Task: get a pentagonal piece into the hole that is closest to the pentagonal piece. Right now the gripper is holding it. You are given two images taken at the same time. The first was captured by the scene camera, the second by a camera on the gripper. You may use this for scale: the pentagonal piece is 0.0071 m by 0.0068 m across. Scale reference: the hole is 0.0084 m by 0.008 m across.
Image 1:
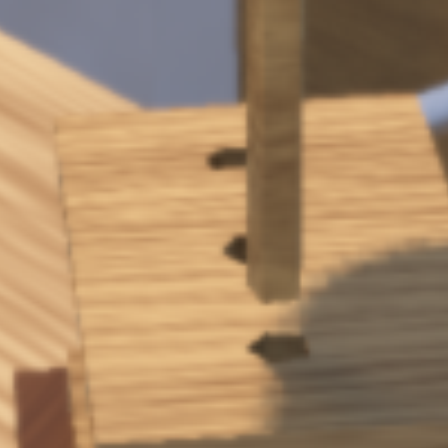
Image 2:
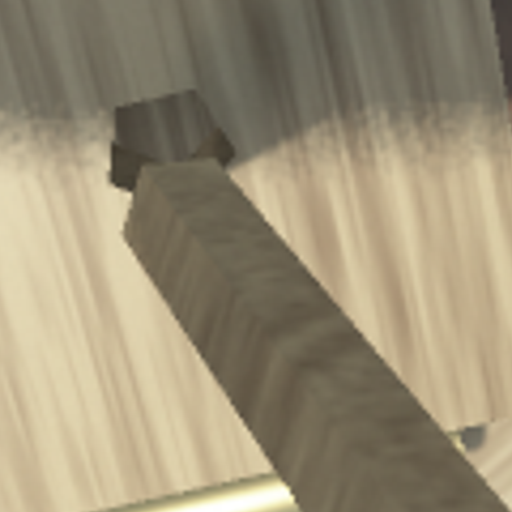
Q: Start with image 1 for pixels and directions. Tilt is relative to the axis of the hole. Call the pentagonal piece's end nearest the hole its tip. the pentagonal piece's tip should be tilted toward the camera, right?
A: yes

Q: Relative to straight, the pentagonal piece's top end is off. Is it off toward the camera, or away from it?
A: toward

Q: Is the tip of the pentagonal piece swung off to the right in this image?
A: No.

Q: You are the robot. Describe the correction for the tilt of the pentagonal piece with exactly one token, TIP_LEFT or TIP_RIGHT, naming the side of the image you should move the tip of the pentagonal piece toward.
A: TIP_RIGHT

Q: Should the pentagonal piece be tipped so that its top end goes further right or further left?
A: left

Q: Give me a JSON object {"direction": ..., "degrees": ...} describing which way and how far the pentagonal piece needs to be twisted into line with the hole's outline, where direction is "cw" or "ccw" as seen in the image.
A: {"direction": "ccw", "degrees": 13}
